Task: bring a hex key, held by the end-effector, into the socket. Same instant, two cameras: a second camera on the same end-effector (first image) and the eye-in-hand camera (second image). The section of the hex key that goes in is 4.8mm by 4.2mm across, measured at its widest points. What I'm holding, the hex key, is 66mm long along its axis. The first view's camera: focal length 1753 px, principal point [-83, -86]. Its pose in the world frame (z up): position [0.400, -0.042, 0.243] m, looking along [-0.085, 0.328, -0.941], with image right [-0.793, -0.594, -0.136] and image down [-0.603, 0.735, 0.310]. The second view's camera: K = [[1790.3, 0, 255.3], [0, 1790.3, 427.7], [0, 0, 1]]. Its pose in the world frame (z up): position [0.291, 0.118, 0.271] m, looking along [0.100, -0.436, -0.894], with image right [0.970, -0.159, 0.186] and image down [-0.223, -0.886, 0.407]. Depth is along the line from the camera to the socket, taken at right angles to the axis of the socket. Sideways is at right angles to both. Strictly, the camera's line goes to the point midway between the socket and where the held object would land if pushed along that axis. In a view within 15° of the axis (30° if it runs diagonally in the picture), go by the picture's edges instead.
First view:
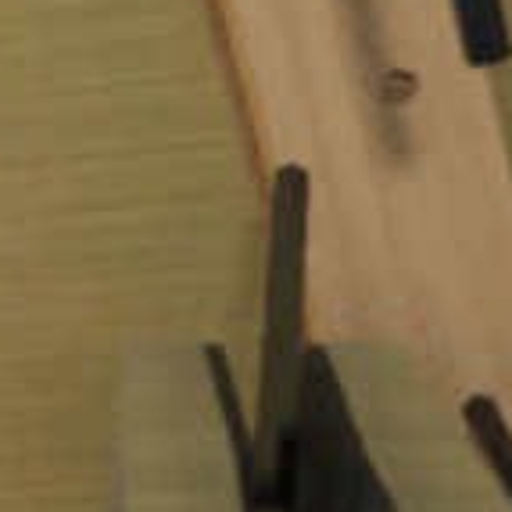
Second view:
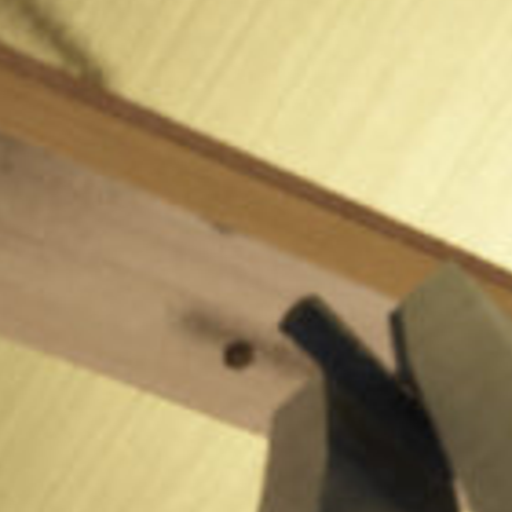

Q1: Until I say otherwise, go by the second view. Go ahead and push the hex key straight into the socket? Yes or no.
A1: No. Swing the hex key's tail end 7° to the left and 12° further from the camera, pivoting on its tip. Twist it 18° anticlockwise, as seen from its tail end. Move the hex key 11.7 mm to the left and 13.1 mm further from the camera. Then slide it straight in.
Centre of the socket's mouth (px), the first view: [399, 86]
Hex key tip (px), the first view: [291, 177]
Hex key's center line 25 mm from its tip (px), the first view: [284, 295]
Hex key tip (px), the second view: [310, 309]
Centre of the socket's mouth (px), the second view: [238, 356]
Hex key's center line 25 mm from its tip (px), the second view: [354, 355]
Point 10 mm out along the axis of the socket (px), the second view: [247, 388]
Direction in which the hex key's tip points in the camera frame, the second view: [-0.19, -0.29, 0.94]
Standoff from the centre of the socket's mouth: 16.5 mm
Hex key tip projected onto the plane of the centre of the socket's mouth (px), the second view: [292, 257]
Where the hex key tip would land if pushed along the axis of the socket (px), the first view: [268, 124]
